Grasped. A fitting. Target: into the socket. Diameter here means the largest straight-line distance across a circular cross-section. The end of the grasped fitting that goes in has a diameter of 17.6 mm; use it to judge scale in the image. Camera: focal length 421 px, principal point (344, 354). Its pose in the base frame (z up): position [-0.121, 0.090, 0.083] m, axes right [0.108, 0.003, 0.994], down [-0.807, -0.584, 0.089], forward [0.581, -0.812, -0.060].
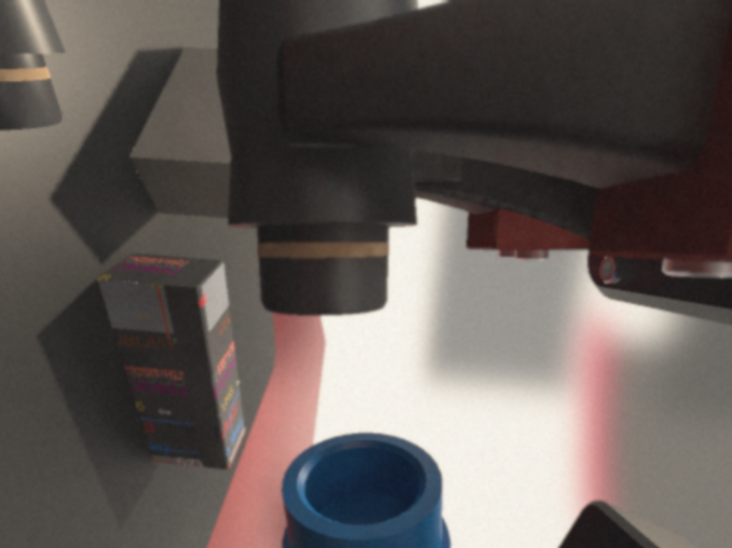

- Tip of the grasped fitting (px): (324, 306)
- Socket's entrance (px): (361, 476)
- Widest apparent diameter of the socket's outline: 117 px
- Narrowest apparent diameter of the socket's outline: 77 px
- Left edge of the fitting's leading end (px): (265, 306)
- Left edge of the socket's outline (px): (303, 481)
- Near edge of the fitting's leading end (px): (324, 316)
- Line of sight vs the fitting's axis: 81.7°
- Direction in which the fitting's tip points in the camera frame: [0.01, 0.97, 0.26]
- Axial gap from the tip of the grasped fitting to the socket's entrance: 26.1 mm
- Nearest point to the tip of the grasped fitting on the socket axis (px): (350, 314)
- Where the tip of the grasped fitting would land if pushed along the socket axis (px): (339, 459)
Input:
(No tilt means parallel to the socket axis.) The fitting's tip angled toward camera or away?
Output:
toward
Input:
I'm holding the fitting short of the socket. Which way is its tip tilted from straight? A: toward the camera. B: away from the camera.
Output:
A
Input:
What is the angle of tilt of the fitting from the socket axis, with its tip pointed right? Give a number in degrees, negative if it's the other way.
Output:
-4.0
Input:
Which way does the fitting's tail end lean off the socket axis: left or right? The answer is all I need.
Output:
Right
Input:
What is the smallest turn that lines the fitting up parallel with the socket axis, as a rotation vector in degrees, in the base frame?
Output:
[-2, 2, 8]
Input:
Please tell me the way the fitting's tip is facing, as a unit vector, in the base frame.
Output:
[-0.63, -0.77, 0.08]
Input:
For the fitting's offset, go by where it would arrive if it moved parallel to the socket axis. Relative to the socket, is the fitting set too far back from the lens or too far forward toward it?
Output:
Too far back from the lens, 4.6 mm.
